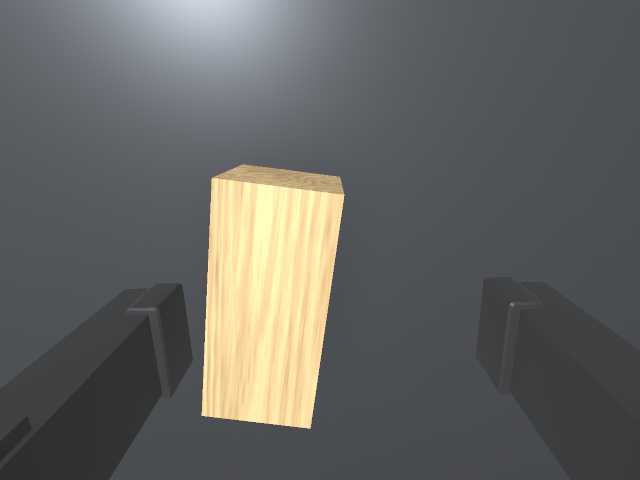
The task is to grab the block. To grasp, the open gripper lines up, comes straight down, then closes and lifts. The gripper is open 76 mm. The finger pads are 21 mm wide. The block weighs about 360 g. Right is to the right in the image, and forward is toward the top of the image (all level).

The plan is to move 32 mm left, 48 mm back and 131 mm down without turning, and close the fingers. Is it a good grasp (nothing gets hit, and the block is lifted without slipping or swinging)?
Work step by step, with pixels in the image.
Open fingertips: [218, 287] and [338, 285]
Their height above the table: 28 mm
Way in: clear.
The fingers overlap it by 41 mm from their tips.
Width at the pads: 67 mm
Once gripped, the pads press on it about 10° from head-on.
Weight: about 360 g
Center of mass: [274, 289], 2 mm horizontally from the middle of where it's gripped
The pads can hold that.
Answer: Yes.
